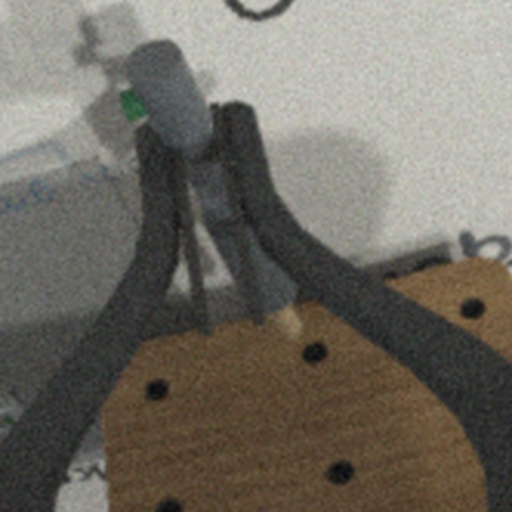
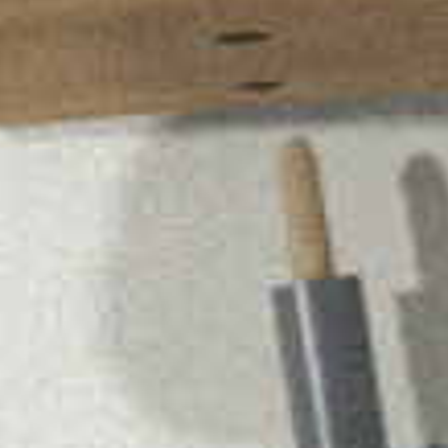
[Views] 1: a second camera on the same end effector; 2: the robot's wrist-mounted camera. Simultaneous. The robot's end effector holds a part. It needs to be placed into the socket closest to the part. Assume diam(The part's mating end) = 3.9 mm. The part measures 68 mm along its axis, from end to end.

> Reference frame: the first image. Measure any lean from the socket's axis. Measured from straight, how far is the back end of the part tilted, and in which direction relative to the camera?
2.0°, toward the camera
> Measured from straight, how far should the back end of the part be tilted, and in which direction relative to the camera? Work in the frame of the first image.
2.0°, away from the camera
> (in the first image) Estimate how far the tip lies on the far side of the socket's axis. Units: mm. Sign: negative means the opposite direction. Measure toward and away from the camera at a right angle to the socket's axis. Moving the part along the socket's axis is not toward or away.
+1.9
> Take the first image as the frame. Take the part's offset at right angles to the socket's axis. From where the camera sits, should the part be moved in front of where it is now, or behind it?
in front
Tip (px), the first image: [292, 333]
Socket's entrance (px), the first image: [314, 353]
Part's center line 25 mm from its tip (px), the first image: [249, 251]
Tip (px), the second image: [292, 138]
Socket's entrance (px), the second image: [259, 86]
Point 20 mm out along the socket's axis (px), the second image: [276, 304]
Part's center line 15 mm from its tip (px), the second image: [318, 298]
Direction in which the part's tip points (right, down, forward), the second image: [-0.16, -0.98, -0.07]
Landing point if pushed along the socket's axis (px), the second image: [288, 87]
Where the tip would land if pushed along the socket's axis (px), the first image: [297, 348]
